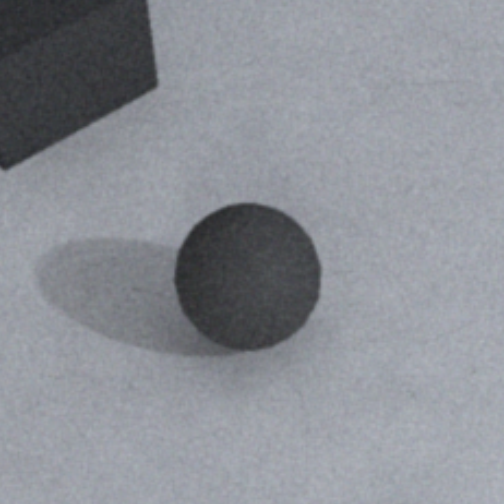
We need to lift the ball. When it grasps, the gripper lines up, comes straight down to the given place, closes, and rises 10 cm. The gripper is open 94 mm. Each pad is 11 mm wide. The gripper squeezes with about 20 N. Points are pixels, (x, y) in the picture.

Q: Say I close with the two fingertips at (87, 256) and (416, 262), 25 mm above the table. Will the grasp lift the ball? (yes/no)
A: yes
